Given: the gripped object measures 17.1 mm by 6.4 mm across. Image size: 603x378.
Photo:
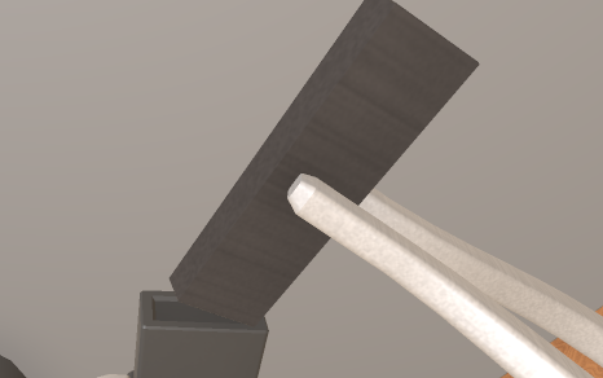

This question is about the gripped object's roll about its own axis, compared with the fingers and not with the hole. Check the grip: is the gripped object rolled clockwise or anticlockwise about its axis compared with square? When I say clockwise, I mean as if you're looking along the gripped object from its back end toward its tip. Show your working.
Across its tip, its midline runs from (172, 290) to (248, 316)
Square in the fingers, that would run from (171, 277) to (251, 329)
So it's rolled about 29° anticlockwise
Final answer: anticlockwise
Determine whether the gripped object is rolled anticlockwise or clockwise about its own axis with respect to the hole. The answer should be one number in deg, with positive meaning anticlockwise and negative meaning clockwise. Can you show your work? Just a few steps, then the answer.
Across its tip, its midline runs from (172, 290) to (248, 316)
Matched to the hole, that would run from (171, 283) to (250, 322)
So it's rolled about 13° anticlockwise
Final answer: 13
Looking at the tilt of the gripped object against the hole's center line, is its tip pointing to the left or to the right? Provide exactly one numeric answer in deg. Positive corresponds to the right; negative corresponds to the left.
-26
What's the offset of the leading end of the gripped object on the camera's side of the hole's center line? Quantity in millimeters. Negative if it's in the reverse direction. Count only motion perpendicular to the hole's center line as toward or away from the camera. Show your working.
Tip at (211, 303), hole at (202, 309)
Gap along the axis ≈ 5.0 mm
Pushed straight in, it lands at (207, 326)
Its miss has a component of 15.8 px nearer to the camera
Scale that way ≈ 3.0 px/mm
Offset = 15.8 / 3.0 = 5.3 mm
Final answer: 5.3
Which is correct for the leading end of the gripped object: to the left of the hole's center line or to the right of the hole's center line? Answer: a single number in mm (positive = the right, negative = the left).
1.5
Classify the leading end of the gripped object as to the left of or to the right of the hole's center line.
right
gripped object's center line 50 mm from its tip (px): (426, 27)
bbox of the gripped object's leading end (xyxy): [168, 279, 253, 327]
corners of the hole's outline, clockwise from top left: (155, 297), (246, 301), (251, 321), (156, 318)
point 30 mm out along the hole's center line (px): (226, 153)
